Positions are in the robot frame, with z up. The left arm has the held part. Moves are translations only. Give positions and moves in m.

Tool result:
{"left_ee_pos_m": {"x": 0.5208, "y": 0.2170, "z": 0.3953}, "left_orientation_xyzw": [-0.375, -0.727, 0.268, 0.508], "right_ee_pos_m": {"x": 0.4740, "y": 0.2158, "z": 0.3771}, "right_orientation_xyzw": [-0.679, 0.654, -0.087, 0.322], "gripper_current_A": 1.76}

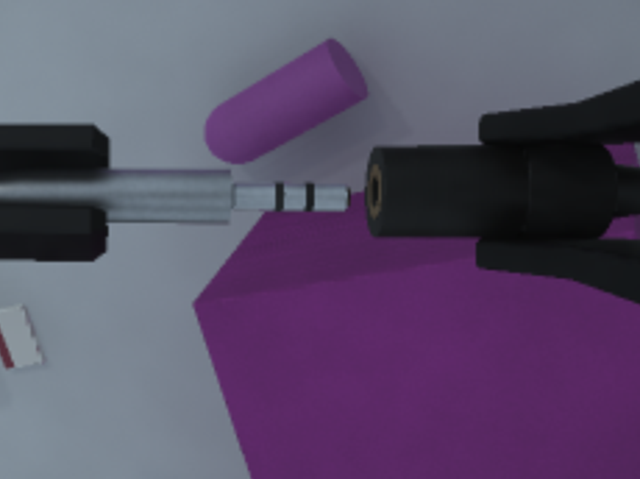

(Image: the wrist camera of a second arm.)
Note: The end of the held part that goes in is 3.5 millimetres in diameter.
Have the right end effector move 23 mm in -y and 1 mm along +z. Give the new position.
{"x": 0.4740, "y": 0.1928, "z": 0.3781}
